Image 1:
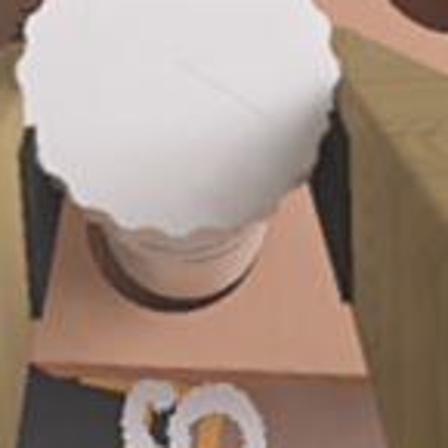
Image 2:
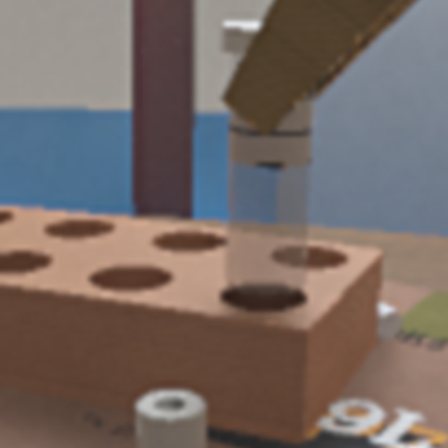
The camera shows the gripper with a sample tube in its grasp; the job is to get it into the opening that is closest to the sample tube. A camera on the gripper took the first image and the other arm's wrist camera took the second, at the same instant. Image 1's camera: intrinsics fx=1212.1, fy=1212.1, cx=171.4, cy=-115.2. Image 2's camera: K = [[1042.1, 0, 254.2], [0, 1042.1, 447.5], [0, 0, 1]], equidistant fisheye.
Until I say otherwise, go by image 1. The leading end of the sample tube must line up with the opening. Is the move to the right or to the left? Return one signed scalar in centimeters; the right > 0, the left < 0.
-0.2
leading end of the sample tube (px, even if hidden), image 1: x=185, y=216
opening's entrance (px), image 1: x=174, y=220
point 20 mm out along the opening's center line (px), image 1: x=171, y=195
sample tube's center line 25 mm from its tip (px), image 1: x=183, y=183
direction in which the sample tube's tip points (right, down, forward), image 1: [0.02, 0.42, 0.91]
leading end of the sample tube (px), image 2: x=265, y=283
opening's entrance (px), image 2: x=263, y=296
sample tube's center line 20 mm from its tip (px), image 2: x=267, y=219
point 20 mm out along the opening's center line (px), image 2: x=265, y=233
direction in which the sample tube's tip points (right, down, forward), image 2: [-0.03, 0.88, 0.47]
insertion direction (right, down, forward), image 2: [-0.02, 0.89, 0.46]
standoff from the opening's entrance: 0.4 cm
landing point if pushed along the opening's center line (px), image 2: x=265, y=294
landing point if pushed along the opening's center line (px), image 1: x=185, y=220
